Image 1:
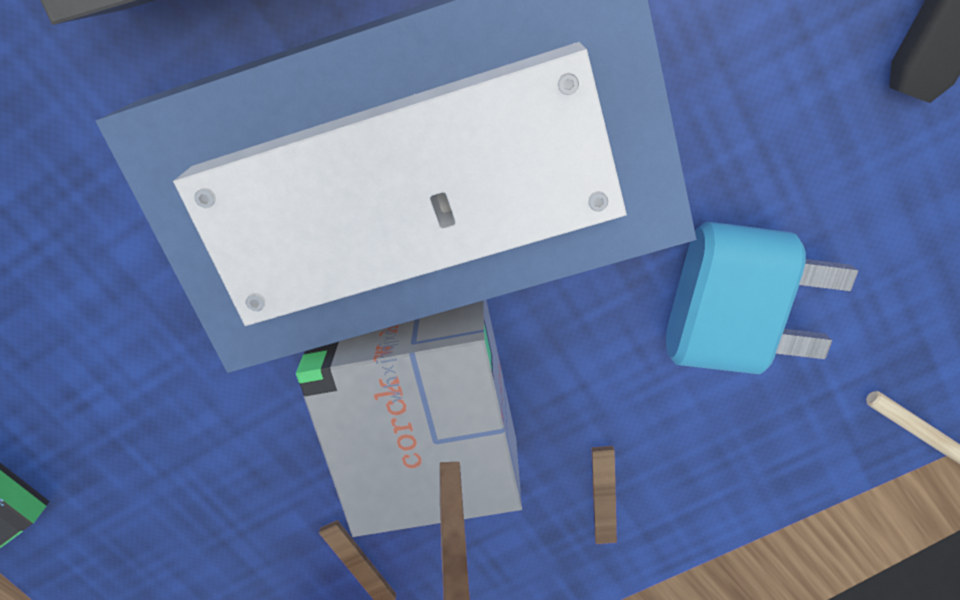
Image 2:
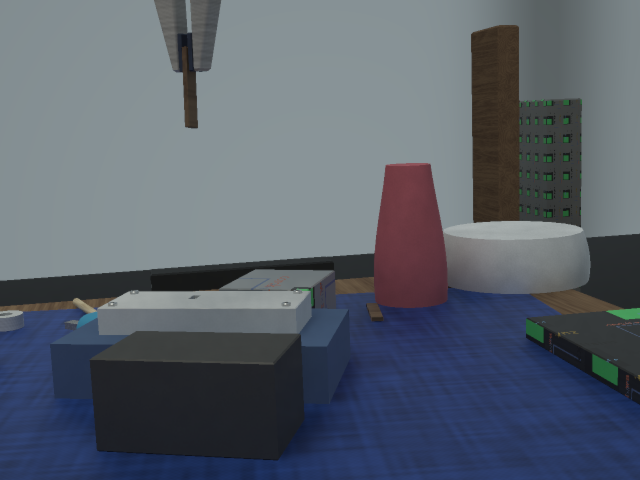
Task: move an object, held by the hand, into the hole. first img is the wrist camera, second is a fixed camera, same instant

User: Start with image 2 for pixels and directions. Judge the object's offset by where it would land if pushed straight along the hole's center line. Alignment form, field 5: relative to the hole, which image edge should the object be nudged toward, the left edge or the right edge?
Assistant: Left edge
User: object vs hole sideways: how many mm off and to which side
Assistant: 3 mm, right
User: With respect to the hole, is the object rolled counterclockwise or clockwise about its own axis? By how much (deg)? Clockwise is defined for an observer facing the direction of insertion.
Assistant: 18.4° clockwise
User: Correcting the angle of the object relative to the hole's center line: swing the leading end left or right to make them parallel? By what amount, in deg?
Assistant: 1.1° right
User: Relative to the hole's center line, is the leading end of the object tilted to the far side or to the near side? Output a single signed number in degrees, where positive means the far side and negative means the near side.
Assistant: -8.1
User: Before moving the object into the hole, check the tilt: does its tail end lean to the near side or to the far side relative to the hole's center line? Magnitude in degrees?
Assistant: 8.1° to the far side
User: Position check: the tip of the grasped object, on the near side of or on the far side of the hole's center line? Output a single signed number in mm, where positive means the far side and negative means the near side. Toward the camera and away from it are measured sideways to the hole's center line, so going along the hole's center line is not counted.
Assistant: 11
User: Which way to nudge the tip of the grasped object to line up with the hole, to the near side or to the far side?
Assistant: Near side
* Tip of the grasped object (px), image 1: (449, 479)
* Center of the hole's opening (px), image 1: (442, 210)
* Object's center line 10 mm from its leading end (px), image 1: (452, 537)
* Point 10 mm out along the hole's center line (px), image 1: (441, 225)
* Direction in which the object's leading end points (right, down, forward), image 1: [-0.07, -0.54, 0.84]
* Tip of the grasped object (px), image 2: (191, 127)
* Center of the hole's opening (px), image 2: (194, 296)
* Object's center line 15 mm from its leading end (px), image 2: (190, 97)
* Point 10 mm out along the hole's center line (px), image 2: (193, 276)
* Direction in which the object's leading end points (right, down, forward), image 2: [0.04, 1.00, 0.00]
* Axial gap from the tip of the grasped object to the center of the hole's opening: 82 mm
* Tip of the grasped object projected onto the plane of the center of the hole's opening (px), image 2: (201, 291)
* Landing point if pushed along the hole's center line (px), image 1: (459, 256)
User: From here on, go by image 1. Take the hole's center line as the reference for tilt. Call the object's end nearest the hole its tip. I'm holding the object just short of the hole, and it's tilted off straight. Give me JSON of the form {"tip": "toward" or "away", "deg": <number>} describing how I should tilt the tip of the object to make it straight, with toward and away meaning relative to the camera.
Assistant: {"tip": "away", "deg": 6.8}
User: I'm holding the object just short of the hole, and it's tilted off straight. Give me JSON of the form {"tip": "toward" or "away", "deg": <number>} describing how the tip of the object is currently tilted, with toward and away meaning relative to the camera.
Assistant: {"tip": "toward", "deg": 6.8}
